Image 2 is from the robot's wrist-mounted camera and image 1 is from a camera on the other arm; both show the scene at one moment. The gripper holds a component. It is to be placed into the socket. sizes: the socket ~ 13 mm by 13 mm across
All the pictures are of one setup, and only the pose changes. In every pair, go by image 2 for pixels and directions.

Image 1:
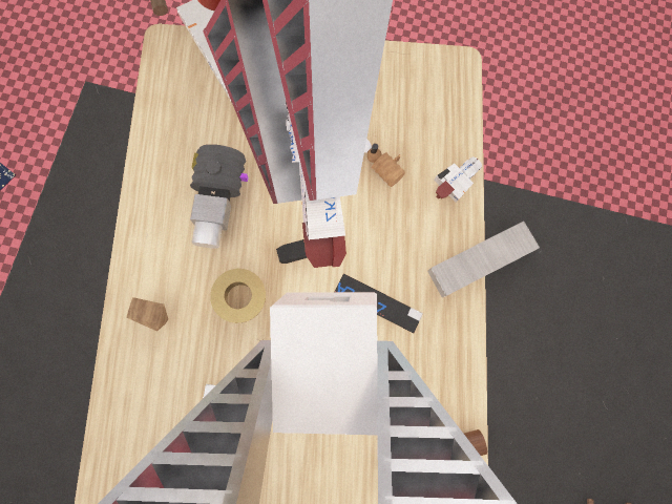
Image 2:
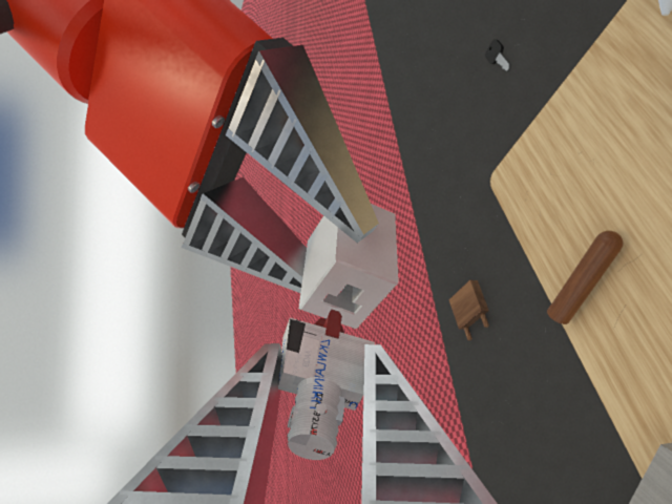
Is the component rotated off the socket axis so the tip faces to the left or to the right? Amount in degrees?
4° right

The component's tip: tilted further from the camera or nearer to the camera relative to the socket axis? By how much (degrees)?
7° further
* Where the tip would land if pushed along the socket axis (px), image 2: (333, 293)

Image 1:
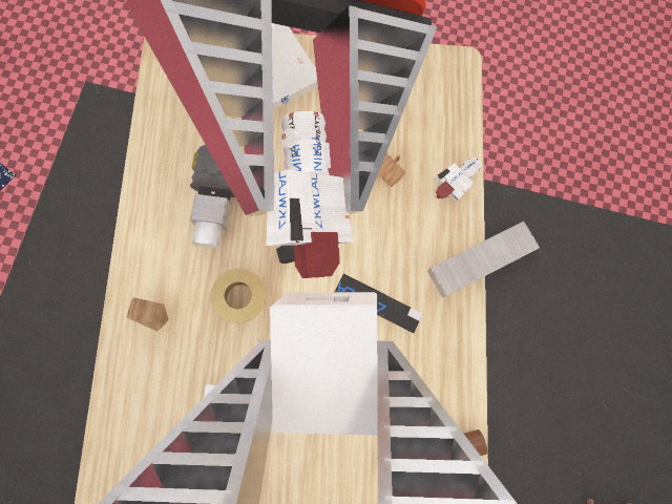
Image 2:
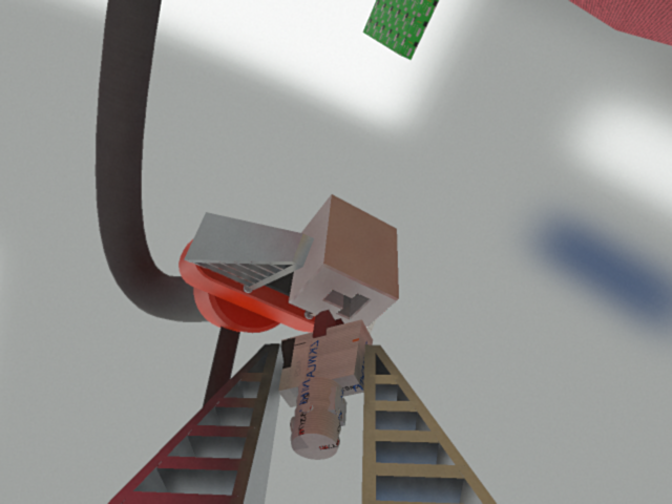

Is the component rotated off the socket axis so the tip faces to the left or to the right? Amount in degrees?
1° right

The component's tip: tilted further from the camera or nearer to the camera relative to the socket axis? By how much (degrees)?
7° further
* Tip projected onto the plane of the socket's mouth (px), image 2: (330, 302)

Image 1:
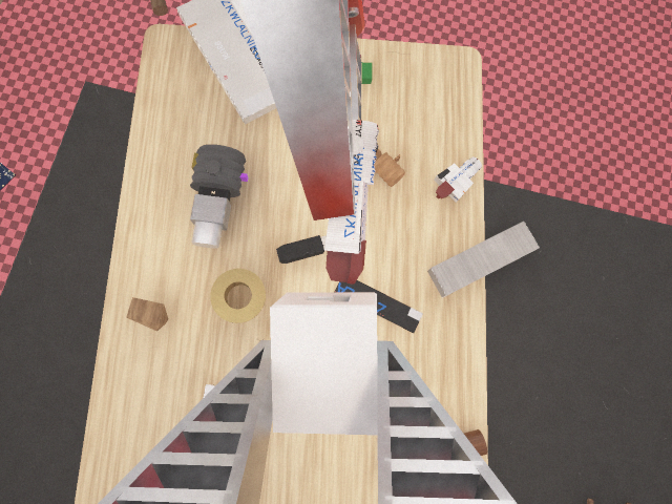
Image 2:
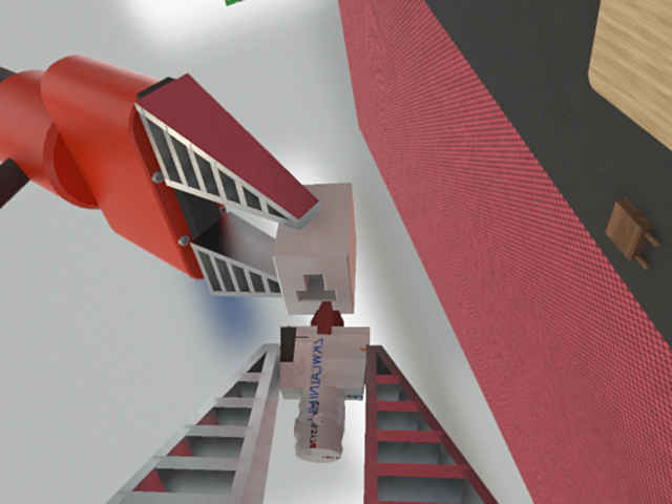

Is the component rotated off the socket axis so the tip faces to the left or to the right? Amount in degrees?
1° left

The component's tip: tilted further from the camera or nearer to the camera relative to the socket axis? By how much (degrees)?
6° nearer
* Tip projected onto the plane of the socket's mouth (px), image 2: (328, 296)

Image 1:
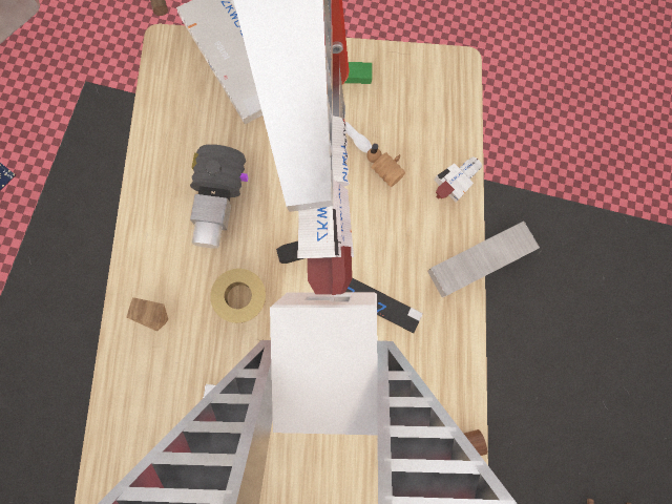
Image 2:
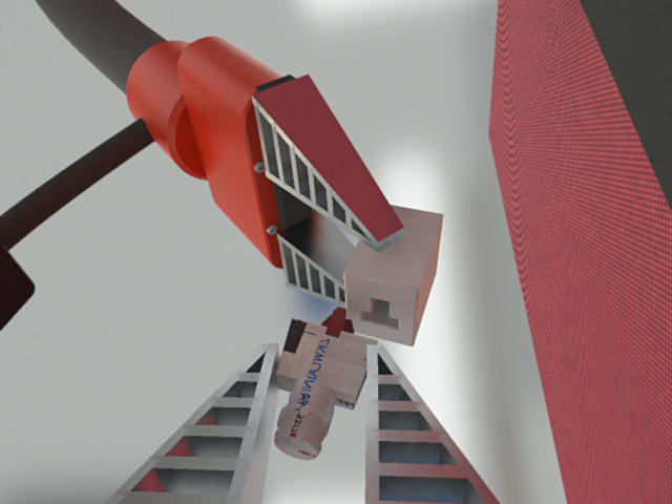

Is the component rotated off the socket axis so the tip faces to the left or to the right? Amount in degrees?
4° left

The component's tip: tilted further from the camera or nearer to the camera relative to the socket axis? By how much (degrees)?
3° further
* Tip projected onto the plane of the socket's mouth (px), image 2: (344, 307)

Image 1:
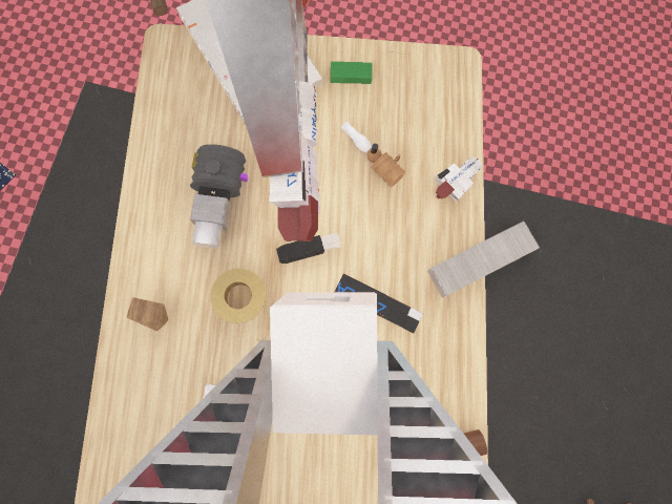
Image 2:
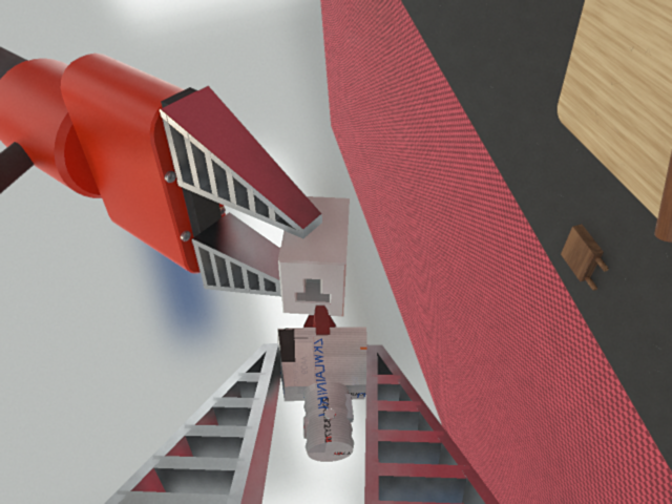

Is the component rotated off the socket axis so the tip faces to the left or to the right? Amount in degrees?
8° left

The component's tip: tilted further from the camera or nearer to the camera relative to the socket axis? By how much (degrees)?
1° further
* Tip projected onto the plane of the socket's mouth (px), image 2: (323, 274)
